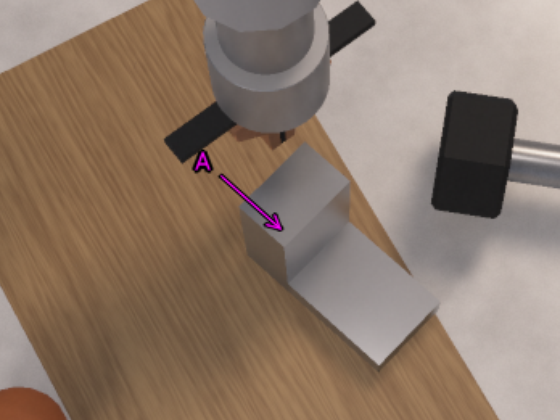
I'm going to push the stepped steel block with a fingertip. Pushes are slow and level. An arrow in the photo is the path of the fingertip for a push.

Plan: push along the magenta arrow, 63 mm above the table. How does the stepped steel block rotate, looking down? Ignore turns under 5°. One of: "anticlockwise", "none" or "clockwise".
anticlockwise
